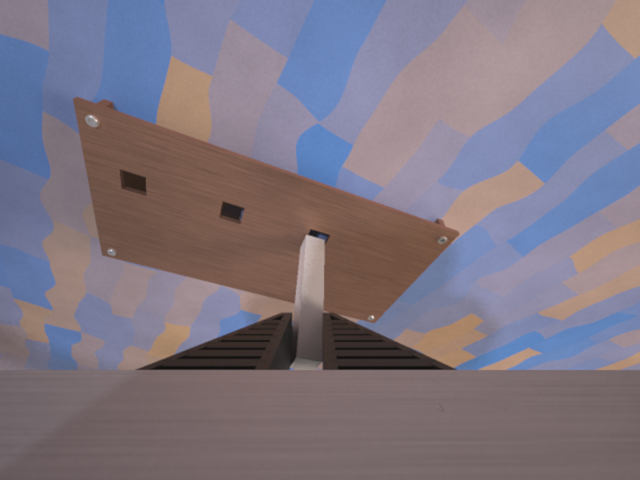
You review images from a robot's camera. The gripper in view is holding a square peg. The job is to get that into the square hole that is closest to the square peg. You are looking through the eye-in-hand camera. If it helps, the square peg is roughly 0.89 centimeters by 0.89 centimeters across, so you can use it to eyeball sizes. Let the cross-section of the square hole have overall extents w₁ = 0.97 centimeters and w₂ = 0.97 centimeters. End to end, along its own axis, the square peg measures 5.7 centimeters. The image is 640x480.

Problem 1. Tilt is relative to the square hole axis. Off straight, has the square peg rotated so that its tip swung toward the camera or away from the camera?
Toward the camera
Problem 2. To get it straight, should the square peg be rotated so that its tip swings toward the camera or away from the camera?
Away from the camera
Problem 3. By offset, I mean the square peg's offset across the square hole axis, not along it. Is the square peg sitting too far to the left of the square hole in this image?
Yes
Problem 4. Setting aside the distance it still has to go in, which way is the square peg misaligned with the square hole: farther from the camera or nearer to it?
Farther
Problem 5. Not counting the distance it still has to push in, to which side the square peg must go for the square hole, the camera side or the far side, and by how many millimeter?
To the camera side, 2 mm.
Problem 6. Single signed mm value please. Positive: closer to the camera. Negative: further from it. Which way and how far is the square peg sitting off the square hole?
-2
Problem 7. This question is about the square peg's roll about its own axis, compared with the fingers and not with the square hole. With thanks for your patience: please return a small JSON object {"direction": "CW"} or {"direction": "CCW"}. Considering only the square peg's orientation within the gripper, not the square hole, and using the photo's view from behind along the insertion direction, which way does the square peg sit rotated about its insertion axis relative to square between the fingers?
{"direction": "CW"}
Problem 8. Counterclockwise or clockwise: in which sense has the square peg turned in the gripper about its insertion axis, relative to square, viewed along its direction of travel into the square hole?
Clockwise
